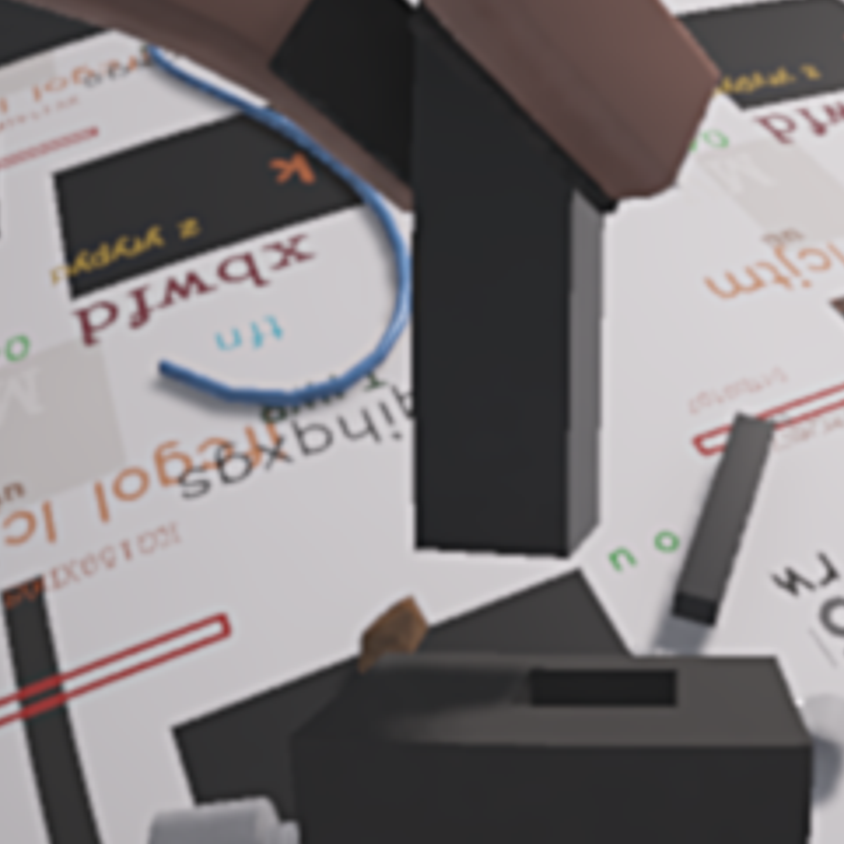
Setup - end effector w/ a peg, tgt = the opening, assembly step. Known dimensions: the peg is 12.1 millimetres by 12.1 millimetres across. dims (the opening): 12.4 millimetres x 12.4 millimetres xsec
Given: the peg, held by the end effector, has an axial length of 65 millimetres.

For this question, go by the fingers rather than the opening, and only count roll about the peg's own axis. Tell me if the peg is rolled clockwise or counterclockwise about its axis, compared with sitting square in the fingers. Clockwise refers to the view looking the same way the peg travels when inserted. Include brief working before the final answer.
Across its tip, its midline runs from (439, 533) to (585, 541)
Square in the fingers, that would run from (462, 525) to (565, 550)
So it's rolled about 32° counterclockwise
=> Counterclockwise
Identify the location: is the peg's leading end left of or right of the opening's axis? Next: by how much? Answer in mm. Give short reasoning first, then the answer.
Tip at (511, 537), opening at (598, 686)
Gap along the axis ≈ 11.5 mm
Pushed straight in, it lands at (514, 677)
Its miss has a component of 84.2 px left
Scale that way ≈ 12.52 px/mm
Offset = 84.2 / 12.52 = 6.7 mm
=> 6.7 mm left
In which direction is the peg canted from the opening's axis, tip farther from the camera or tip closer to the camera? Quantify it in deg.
7 degrees farther
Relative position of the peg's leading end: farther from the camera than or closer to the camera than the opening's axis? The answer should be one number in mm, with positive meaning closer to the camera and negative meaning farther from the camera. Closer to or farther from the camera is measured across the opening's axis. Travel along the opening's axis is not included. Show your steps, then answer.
Tip at (511, 537), opening at (598, 686)
Gap along the axis ≈ 11.5 mm
Pushed straight in, it lands at (514, 677)
Its miss has a component of 10.1 px farther from the camera
Scale that way ≈ 3.01 px/mm
Offset = 10.1 / 3.01 = 3.4 mm
=> -3.4
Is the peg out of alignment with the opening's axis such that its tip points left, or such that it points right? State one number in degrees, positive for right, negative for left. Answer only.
-1
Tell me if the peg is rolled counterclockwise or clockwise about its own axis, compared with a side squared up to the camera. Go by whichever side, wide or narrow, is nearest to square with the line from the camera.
Clockwise
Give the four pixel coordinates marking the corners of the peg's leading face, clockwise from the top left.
(413, 550), (462, 517), (600, 524), (569, 560)
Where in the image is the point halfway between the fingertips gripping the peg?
(558, 158)
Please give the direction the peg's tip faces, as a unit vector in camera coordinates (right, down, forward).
[-0.02, 0.98, 0.22]
